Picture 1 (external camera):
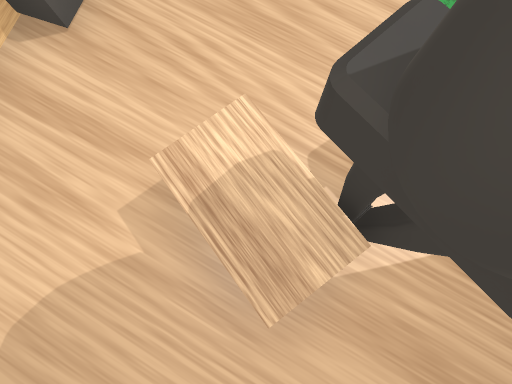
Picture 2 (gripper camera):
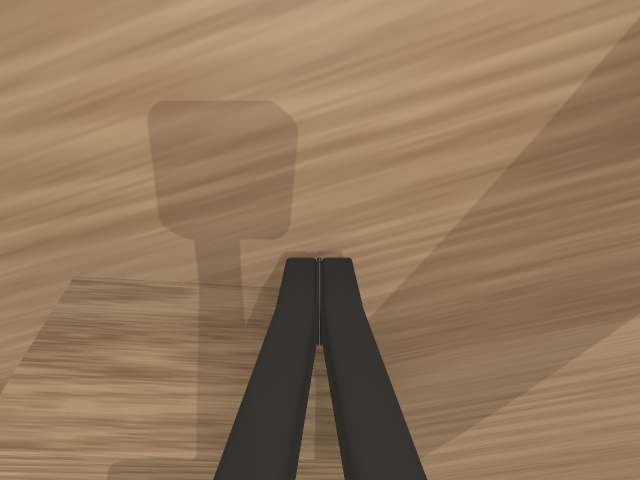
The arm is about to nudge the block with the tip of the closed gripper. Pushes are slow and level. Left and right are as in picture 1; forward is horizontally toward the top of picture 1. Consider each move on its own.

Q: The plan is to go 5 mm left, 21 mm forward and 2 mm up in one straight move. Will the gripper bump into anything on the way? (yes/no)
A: no

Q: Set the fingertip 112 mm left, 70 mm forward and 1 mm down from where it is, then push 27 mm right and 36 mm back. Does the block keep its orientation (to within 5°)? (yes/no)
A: yes

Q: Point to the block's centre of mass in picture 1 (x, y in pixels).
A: [256, 211]
